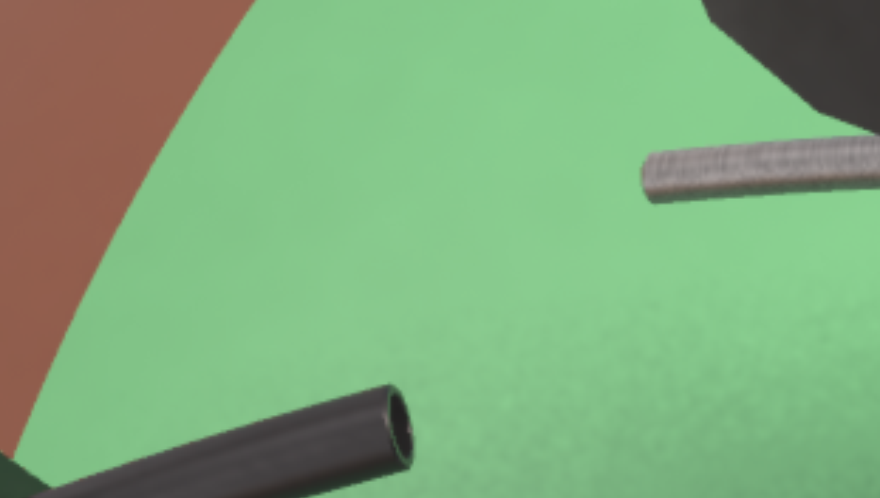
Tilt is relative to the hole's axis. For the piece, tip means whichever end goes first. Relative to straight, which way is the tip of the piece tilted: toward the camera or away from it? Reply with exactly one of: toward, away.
away

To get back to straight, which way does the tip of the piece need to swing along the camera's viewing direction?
Toward the camera

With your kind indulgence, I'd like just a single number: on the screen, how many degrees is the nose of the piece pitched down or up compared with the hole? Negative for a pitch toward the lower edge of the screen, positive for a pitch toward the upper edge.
+7°

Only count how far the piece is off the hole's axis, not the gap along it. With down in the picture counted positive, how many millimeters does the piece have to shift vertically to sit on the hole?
22 mm

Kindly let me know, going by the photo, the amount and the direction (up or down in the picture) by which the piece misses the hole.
Up, 22 mm

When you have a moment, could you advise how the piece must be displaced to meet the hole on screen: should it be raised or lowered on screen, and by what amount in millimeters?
Lowered, 22 mm
